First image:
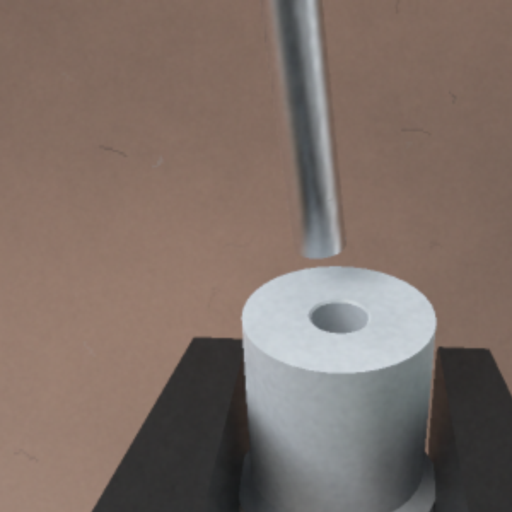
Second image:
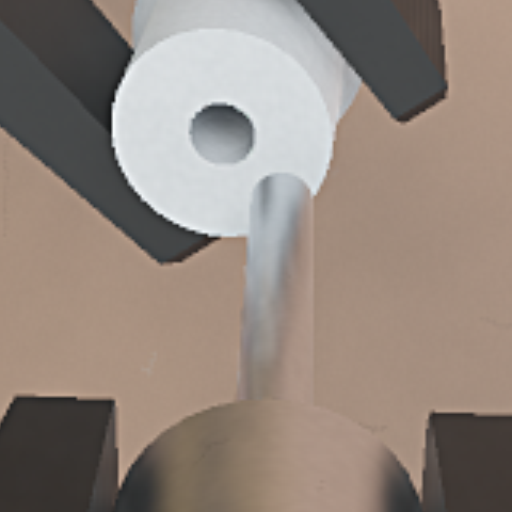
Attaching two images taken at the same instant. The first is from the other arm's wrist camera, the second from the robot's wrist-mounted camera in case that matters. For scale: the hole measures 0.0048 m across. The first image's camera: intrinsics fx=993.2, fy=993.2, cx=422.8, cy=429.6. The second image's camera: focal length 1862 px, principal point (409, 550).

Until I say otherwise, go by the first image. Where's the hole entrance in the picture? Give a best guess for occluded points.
(339, 315)
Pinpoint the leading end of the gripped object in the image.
(319, 245)
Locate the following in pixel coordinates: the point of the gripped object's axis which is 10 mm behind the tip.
(306, 133)
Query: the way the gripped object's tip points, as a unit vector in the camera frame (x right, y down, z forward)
[0.04, 0.77, 0.64]
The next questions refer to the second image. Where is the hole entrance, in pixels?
(221, 136)
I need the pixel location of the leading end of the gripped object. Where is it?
(281, 202)
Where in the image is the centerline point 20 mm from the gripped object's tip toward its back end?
(277, 321)
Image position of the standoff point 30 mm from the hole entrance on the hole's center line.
(160, 338)
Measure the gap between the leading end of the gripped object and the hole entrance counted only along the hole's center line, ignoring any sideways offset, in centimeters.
0.36
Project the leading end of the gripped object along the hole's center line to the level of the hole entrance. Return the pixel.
(286, 181)
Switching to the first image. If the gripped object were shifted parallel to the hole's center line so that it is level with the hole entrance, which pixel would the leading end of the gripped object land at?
(319, 280)
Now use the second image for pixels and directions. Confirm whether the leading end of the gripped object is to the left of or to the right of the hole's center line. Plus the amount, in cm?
0.54 cm right
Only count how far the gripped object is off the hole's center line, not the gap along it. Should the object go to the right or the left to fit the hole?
It should go to the left.
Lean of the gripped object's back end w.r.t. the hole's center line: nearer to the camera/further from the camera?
nearer
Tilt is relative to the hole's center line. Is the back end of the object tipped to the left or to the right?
right
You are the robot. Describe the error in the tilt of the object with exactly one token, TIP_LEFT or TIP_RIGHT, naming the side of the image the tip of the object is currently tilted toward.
TIP_LEFT
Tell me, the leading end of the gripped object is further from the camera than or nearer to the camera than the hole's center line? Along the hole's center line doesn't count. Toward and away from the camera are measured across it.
further
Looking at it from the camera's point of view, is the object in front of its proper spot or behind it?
behind
